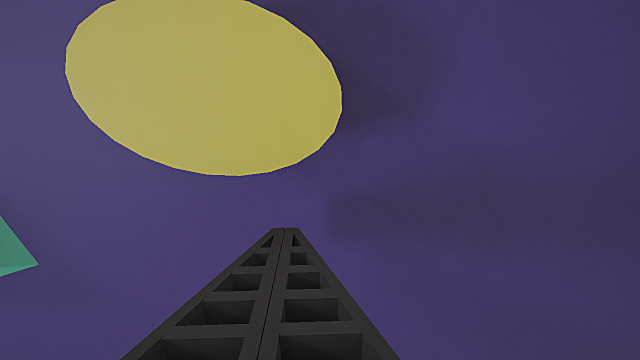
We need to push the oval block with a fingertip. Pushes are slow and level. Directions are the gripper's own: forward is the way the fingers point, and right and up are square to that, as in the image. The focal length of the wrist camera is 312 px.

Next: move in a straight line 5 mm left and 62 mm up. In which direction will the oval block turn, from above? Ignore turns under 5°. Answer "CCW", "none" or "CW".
CCW
